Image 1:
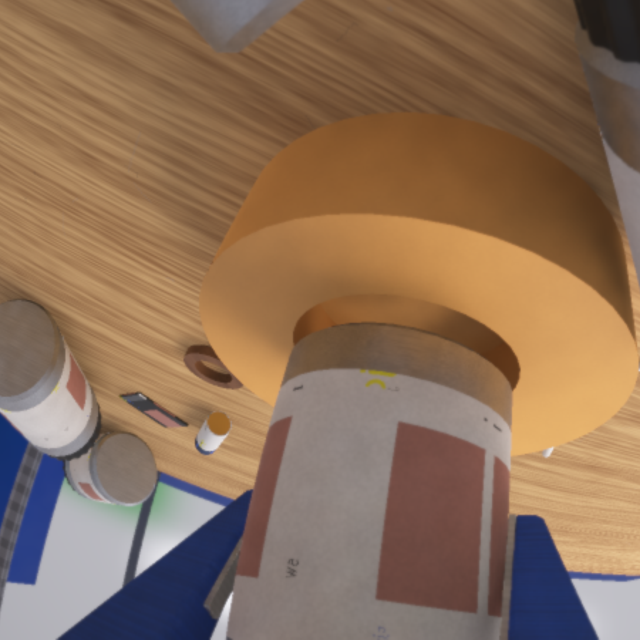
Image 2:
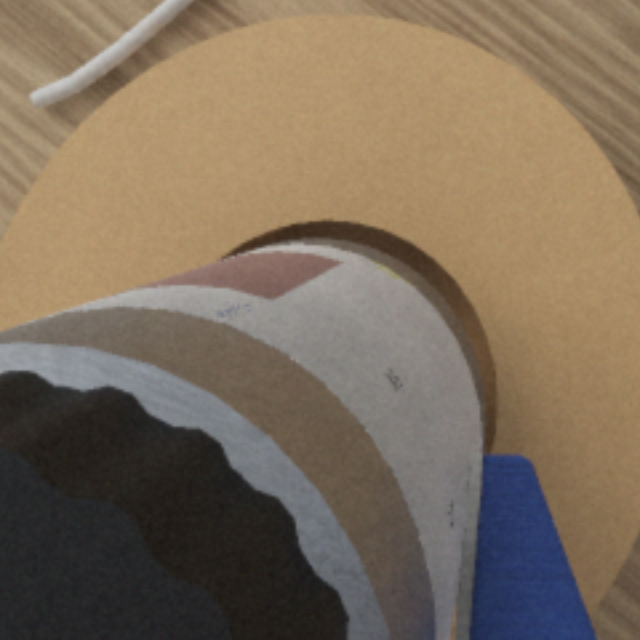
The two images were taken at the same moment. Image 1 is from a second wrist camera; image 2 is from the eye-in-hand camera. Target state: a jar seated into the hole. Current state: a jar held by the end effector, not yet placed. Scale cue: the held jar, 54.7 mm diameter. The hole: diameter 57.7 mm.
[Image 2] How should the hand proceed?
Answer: It's lined up and straight, so slide it straight in.
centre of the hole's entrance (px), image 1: (404, 366)
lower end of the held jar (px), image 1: (400, 383)
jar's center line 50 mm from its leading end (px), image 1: (371, 590)
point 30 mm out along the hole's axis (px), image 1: (386, 481)
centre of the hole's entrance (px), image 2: (320, 403)
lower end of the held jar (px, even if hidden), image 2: (311, 418)
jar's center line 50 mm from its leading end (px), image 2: (178, 571)
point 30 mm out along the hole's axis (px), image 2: (260, 469)
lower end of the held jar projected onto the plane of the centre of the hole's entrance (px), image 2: (320, 408)
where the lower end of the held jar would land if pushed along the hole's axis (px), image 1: (403, 364)
